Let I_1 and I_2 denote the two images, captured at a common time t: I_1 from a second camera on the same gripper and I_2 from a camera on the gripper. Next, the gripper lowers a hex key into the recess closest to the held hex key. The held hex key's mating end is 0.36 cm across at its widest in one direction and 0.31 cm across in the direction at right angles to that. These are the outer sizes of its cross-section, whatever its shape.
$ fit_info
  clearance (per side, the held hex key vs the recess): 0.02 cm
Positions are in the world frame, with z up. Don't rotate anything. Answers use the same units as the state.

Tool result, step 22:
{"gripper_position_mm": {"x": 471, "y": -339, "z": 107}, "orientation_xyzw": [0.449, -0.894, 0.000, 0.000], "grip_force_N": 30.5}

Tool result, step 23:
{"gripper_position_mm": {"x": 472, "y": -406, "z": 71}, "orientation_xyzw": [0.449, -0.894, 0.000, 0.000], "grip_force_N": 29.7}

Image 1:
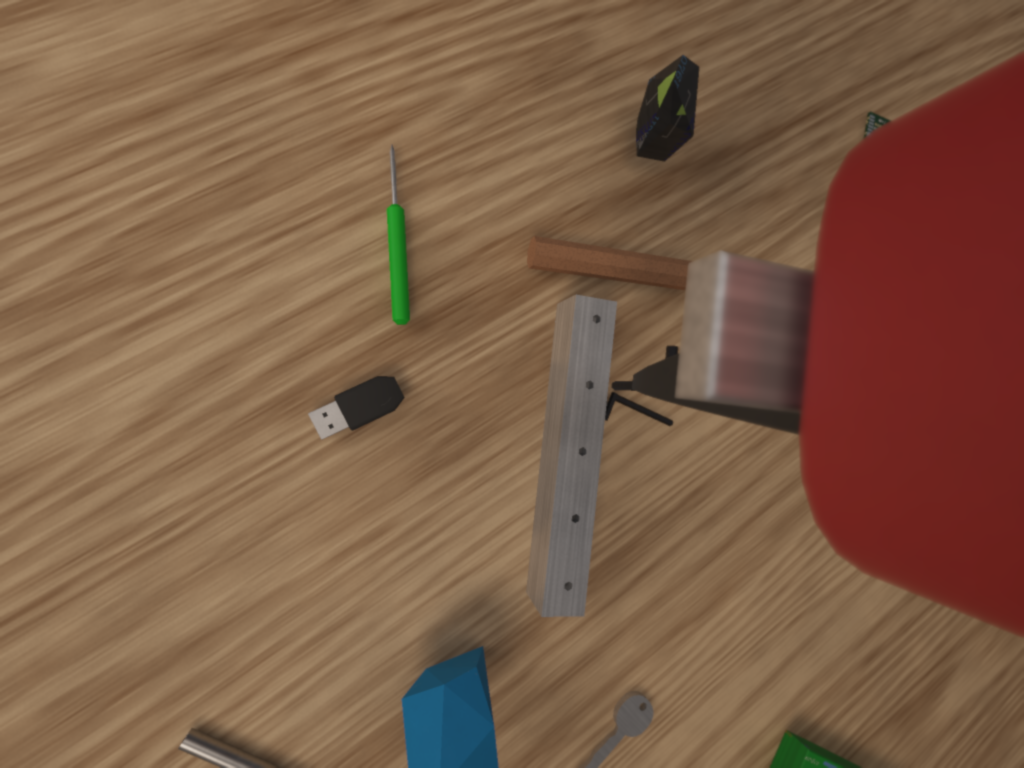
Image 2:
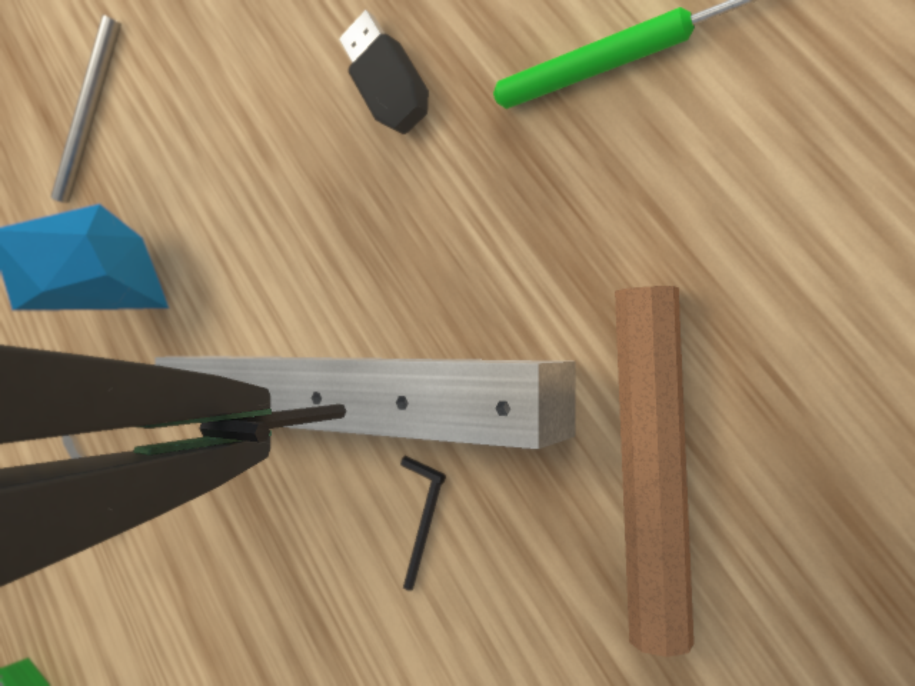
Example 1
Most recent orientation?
[0.449, -0.894, 0.000, 0.000]
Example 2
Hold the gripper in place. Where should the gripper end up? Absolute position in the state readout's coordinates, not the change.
{"x": 472, "y": -406, "z": 71}
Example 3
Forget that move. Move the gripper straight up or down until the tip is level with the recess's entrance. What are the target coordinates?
{"x": 472, "y": -406, "z": 48}
